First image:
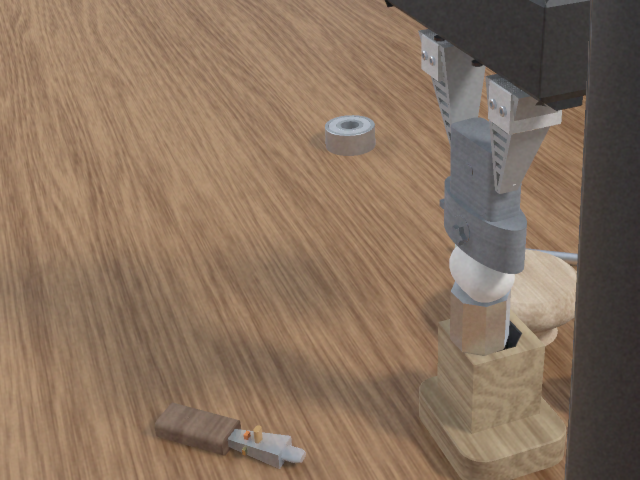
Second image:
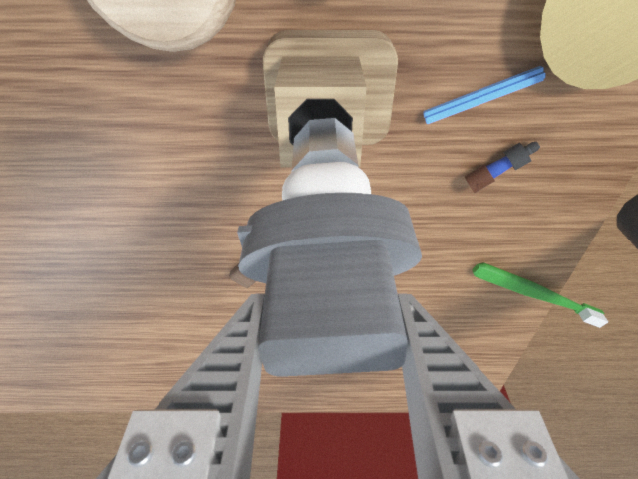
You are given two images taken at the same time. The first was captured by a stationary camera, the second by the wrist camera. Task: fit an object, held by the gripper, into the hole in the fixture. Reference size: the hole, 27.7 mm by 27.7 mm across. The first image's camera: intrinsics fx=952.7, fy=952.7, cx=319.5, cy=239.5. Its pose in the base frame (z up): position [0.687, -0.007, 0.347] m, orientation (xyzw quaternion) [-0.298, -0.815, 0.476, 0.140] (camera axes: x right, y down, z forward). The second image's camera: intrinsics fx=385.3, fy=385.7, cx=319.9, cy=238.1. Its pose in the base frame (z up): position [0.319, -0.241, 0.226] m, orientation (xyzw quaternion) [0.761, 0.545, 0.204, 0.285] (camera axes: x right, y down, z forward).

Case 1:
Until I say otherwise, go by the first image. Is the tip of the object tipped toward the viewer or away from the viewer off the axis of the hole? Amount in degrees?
Away, 0.9°
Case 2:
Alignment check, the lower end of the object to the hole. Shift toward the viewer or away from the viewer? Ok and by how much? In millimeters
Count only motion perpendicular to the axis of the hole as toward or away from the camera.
Away, 5 mm
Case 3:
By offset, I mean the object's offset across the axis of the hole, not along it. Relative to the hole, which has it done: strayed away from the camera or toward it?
toward
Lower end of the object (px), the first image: [479, 338]
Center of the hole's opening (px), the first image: [490, 333]
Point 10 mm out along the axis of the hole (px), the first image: [491, 317]
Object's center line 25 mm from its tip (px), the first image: [480, 297]
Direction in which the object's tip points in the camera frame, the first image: [0.06, 0.85, 0.52]
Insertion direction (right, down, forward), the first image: [0.06, 0.86, 0.51]
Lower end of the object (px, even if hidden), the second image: [324, 144]
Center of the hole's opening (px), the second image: [320, 129]
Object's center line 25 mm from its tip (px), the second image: [325, 173]
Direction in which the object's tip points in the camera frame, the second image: [-0.01, -0.66, 0.75]
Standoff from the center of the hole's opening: 0 mm
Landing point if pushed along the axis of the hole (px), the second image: [324, 144]
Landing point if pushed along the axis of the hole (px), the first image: [479, 339]
